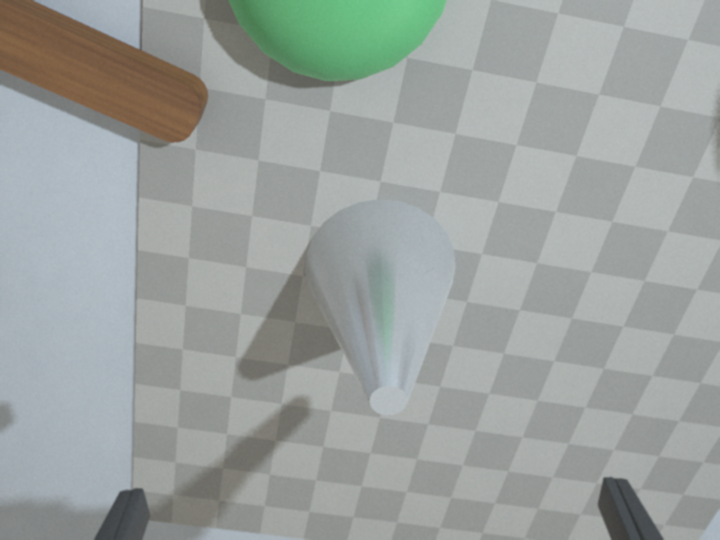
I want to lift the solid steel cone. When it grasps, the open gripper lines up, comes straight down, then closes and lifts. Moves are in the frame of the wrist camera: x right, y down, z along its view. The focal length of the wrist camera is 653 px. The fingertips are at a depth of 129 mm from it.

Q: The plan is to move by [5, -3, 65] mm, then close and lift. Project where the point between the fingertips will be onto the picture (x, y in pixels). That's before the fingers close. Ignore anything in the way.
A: [384, 410]

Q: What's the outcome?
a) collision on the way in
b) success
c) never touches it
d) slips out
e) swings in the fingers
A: c
